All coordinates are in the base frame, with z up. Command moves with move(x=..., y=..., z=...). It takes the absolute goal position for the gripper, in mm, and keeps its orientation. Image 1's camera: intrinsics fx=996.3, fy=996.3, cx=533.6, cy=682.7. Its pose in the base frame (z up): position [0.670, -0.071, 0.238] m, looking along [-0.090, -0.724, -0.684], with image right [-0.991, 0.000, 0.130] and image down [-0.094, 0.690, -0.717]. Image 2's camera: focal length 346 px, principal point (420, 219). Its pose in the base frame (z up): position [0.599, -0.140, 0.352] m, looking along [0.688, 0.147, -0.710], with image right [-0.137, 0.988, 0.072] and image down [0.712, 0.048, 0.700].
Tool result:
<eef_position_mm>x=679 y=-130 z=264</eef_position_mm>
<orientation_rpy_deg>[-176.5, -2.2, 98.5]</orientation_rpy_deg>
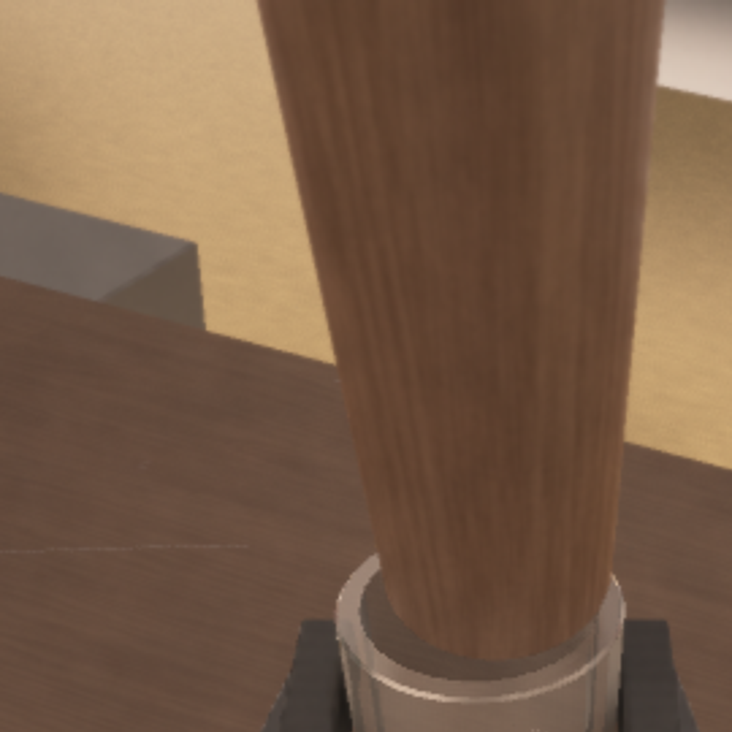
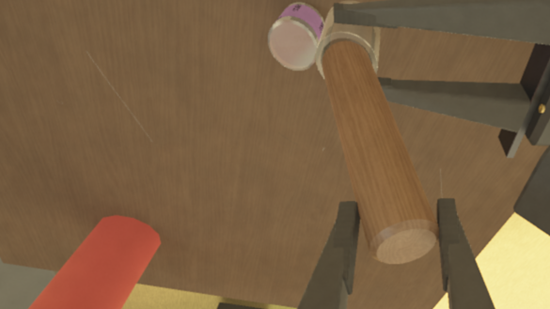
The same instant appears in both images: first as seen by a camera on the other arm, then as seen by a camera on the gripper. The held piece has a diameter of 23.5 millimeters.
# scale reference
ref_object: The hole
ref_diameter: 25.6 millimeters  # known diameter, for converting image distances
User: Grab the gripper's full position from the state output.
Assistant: x=679 y=-130 z=264
